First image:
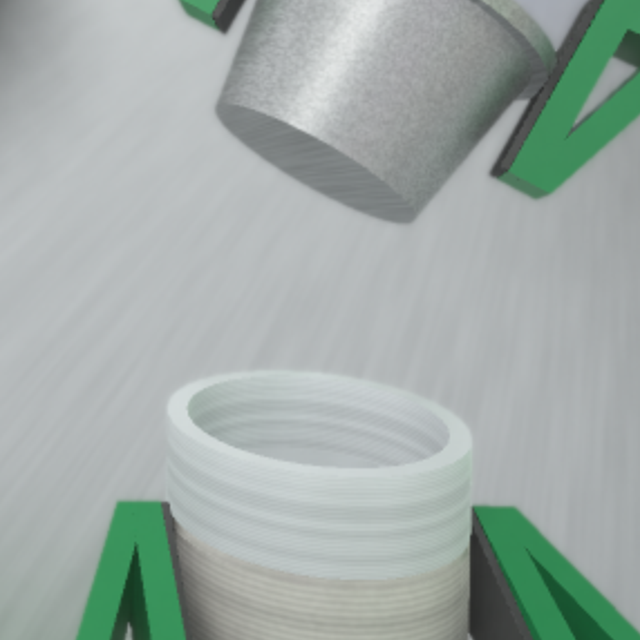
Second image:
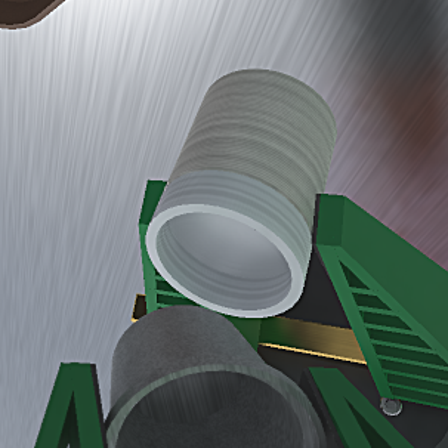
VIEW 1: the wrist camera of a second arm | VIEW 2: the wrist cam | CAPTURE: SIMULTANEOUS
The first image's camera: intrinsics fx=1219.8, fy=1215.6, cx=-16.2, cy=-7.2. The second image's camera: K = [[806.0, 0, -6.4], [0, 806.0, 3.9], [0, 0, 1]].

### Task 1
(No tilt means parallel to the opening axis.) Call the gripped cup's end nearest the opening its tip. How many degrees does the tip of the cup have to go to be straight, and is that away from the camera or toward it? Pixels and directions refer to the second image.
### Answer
26°, toward the camera

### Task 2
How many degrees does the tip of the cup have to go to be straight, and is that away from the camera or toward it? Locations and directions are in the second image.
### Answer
26°, toward the camera

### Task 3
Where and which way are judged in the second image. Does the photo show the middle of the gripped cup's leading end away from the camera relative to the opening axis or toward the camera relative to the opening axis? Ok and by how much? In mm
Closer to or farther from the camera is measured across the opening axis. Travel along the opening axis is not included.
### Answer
toward, 3 mm

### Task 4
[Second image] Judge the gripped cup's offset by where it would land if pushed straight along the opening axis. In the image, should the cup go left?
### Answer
No

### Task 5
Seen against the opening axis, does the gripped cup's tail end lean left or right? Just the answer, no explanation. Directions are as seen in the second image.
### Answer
right

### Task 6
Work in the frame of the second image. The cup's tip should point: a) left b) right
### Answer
b
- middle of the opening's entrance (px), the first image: [314, 417]
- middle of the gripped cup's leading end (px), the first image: [311, 164]
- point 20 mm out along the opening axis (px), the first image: [318, 217]
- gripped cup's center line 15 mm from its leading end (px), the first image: [381, 42]
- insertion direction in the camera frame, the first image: [-0.01, 1.00, 0.01]
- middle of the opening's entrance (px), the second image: [221, 262]
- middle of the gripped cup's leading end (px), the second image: [179, 365]
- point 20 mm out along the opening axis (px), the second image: [192, 352]
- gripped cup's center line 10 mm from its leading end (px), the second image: [194, 410]
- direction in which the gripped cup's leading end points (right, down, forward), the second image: [-0.01, -0.23, 0.97]
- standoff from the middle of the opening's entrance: 25 mm
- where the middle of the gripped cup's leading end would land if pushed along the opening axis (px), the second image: [217, 251]
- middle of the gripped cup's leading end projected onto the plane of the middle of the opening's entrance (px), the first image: [306, 407]

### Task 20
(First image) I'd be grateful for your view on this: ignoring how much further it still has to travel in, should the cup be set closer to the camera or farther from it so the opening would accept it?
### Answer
closer

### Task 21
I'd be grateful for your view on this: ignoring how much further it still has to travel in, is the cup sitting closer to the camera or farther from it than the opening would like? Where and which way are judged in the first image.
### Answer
farther

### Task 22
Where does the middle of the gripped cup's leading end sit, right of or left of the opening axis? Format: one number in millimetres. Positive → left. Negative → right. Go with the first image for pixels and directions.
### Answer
1

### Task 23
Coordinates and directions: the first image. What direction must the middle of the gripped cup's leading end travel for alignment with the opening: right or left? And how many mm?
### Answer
right, 1 mm

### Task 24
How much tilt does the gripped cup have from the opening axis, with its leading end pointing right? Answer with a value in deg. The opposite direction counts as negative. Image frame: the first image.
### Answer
-27

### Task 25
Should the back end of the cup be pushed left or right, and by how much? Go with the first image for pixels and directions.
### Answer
Left, 27°
